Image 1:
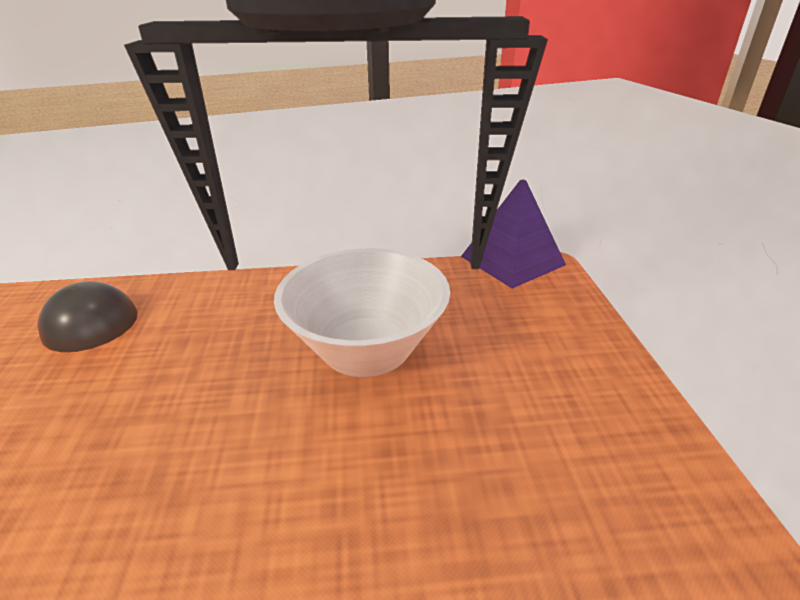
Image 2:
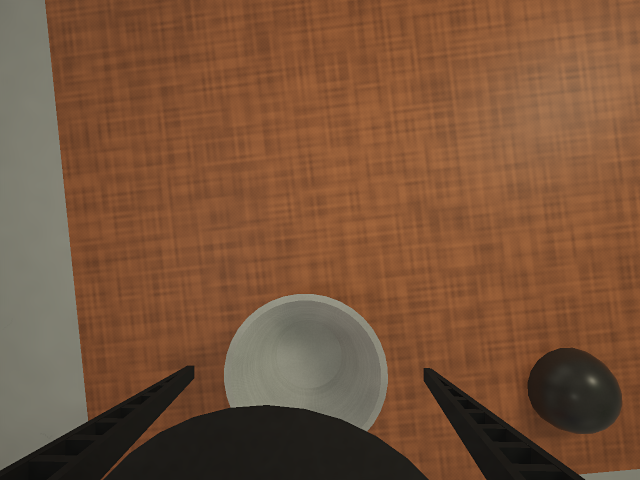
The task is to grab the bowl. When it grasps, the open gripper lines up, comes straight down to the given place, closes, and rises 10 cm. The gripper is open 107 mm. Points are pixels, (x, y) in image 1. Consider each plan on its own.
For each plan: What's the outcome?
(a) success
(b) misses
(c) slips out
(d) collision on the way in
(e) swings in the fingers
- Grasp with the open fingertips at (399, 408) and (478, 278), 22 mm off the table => c
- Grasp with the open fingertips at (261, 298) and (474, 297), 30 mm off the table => a
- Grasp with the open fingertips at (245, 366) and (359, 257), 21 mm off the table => c
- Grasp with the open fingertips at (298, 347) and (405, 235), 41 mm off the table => b
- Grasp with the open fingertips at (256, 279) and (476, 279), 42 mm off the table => b
